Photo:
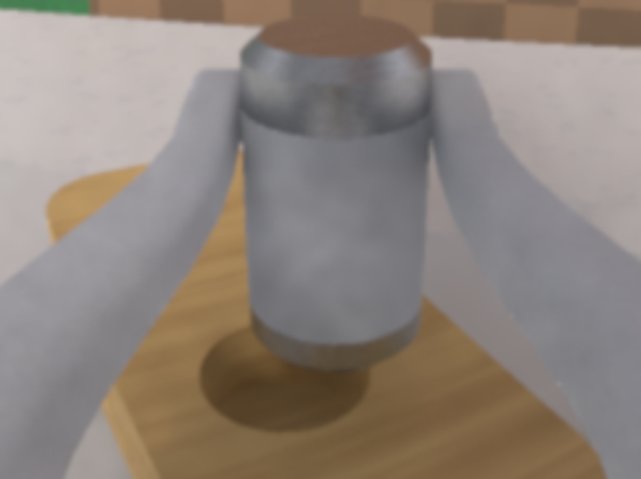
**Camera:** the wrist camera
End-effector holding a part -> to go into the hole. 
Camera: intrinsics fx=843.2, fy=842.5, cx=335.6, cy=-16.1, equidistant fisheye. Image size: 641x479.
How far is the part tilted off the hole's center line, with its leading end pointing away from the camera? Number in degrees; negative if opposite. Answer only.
-3
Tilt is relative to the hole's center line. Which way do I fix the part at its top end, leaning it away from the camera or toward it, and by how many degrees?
Toward the camera, 3°
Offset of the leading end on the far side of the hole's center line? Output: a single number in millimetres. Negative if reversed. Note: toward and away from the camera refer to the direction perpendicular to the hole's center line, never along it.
-0.5
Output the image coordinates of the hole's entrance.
(284, 372)
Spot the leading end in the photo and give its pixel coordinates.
(335, 331)
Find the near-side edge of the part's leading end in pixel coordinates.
(338, 372)
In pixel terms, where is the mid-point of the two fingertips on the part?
(336, 86)
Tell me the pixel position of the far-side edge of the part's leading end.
(333, 294)
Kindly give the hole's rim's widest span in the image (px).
171
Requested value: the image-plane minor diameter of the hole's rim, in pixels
111
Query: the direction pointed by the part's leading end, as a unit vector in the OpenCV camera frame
[0.00, 0.98, 0.22]
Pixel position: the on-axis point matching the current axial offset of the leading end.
(282, 328)
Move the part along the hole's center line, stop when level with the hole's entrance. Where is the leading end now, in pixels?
(335, 374)
